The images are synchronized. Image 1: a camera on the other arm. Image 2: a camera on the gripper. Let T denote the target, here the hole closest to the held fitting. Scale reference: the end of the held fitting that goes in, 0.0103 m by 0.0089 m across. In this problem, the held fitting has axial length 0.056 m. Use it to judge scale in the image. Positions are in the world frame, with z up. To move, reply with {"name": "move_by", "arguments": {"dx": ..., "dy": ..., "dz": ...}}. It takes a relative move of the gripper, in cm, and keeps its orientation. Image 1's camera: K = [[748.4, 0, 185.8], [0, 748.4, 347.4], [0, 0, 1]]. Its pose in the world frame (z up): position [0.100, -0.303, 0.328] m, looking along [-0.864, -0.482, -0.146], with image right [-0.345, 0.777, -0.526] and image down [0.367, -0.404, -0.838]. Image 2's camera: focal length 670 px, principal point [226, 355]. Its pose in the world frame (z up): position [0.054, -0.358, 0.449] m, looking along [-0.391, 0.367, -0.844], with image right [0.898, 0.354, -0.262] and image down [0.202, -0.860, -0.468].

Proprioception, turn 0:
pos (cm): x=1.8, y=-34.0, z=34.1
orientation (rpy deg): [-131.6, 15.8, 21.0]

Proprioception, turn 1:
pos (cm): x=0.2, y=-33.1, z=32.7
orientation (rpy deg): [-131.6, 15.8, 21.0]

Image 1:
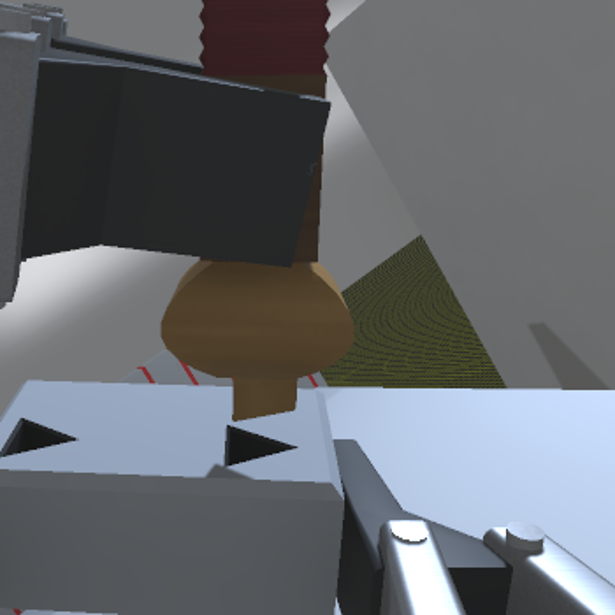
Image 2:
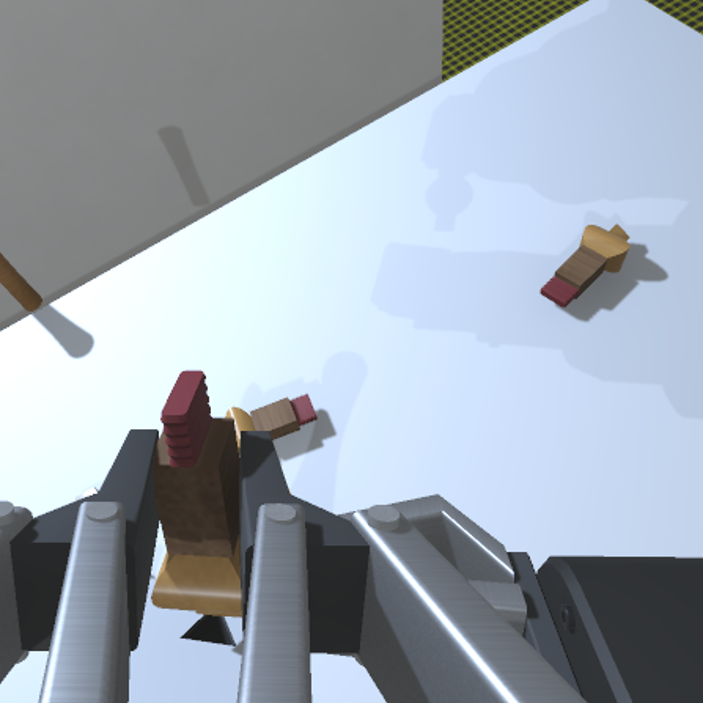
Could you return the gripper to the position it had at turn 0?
{"name": "move_by", "arguments": {"dx": 1.6, "dy": -0.9, "dz": 1.4}}
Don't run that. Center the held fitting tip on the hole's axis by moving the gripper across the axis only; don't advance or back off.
{"name": "move_by", "arguments": {"dx": -0.2, "dy": -0.1, "dz": 0.1}}
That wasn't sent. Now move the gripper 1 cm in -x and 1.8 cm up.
{"name": "move_by", "arguments": {"dx": -1.0, "dy": 0.0, "dz": 1.8}}
